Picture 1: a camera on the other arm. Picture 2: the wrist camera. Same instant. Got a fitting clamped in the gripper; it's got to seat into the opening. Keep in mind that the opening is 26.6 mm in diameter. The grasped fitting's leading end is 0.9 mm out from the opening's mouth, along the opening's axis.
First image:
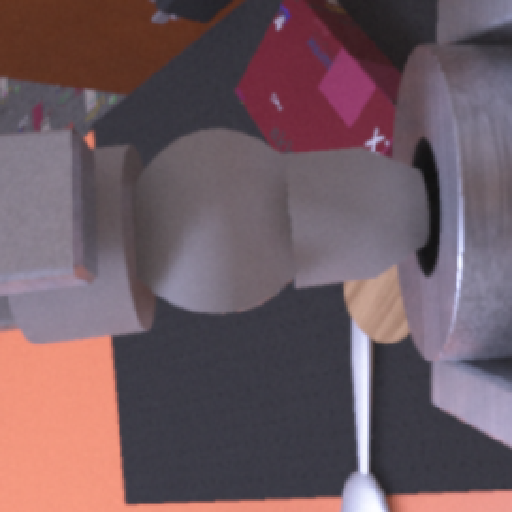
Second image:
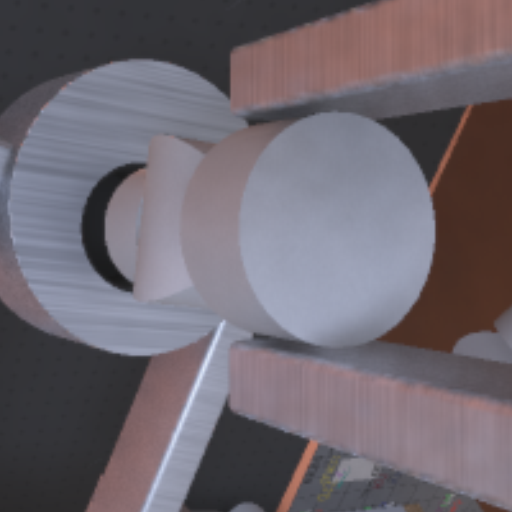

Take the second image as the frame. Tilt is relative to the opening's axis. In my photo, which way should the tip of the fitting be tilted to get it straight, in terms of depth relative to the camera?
Toward the camera
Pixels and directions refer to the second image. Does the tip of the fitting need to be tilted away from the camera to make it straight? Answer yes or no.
no
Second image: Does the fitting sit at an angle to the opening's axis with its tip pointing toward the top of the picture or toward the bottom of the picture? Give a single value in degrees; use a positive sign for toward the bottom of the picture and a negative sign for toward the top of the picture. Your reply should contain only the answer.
1.0
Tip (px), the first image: (419, 206)
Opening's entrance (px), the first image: (424, 206)
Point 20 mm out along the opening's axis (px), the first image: (326, 209)
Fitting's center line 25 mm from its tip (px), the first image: (296, 220)
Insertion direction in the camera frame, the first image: [0.99, -0.02, 0.16]
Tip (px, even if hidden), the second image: (142, 227)
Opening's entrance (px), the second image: (140, 227)
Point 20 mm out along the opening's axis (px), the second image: (187, 229)
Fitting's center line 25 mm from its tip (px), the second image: (194, 228)
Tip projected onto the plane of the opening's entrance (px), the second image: (140, 227)
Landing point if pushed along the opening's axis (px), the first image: (424, 206)
